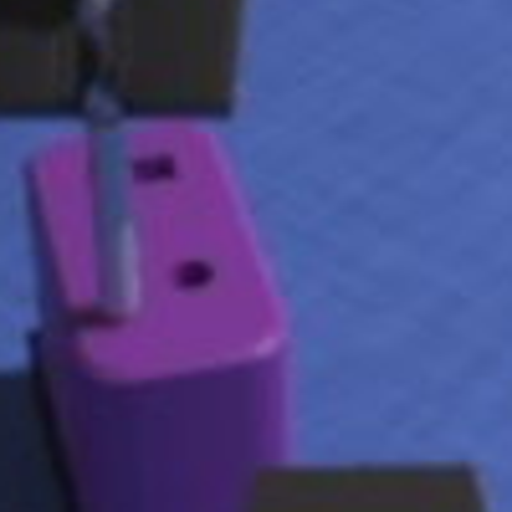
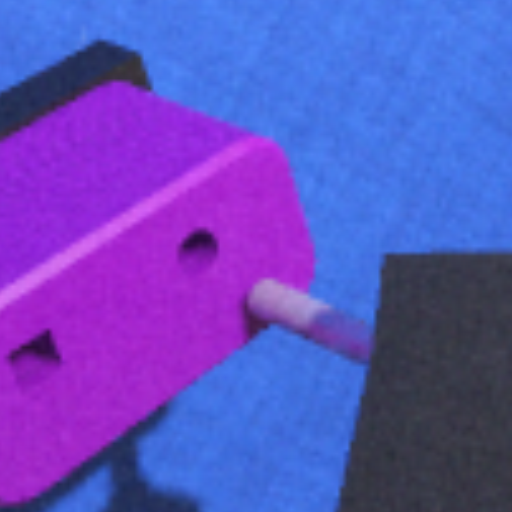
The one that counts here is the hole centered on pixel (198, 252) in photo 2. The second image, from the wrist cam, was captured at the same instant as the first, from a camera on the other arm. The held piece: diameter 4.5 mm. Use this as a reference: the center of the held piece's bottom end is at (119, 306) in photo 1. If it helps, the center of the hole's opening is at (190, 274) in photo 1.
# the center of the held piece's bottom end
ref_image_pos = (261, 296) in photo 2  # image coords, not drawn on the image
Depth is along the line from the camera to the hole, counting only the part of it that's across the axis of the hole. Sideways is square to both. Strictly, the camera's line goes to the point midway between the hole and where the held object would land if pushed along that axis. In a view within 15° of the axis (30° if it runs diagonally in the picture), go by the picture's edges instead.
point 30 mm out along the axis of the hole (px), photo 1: (179, 51)
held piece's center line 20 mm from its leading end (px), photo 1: (107, 163)
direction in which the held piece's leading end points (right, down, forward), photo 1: [-0.02, 0.73, 0.69]
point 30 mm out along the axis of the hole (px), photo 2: (371, 340)
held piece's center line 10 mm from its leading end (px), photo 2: (318, 322)
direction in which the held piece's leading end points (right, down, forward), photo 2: [-0.73, -0.15, 0.67]
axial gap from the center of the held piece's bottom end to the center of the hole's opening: 1.4 mm
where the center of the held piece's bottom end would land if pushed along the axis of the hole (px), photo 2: (254, 292)
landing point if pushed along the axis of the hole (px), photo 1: (119, 315)

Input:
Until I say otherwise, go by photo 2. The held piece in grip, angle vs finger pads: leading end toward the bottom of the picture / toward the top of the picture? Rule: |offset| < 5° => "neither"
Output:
neither

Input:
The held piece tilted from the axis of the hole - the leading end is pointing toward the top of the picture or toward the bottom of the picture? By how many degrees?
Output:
down, 2°

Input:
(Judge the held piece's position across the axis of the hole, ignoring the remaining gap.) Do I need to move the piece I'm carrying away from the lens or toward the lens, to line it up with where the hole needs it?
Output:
I need to move it toward the lens.

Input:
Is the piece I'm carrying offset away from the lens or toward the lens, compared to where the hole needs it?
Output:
It's offset away from the lens.

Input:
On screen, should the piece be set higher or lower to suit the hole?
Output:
higher

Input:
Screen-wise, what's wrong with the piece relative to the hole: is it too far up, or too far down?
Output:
It's too far down on the screen.

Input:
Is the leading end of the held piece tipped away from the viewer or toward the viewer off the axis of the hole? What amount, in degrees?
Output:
toward, 2°

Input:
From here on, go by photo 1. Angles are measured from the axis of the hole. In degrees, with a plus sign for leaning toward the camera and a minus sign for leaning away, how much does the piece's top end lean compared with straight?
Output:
+2°

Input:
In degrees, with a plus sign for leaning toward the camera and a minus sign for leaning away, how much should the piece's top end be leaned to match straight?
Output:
-2°
